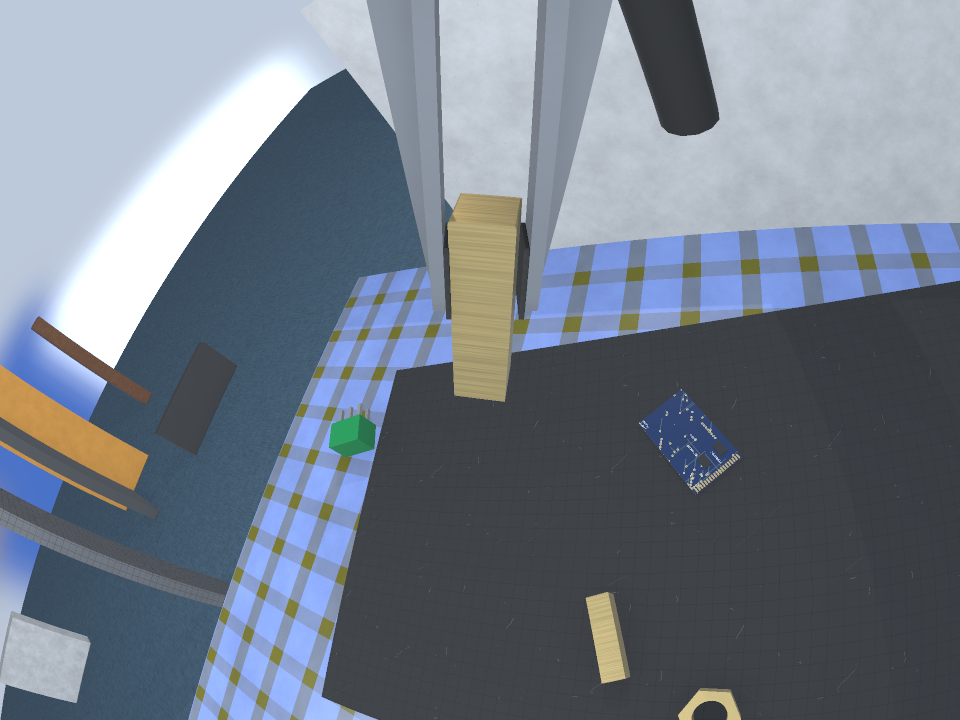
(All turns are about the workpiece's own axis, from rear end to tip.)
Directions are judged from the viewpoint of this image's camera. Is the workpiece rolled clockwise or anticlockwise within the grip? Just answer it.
Clockwise
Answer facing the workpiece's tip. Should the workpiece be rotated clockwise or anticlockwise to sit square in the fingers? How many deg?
Clockwise, 9°
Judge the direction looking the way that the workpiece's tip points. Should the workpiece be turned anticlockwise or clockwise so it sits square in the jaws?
Anticlockwise
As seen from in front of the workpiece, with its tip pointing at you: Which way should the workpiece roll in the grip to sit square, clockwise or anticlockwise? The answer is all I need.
Clockwise
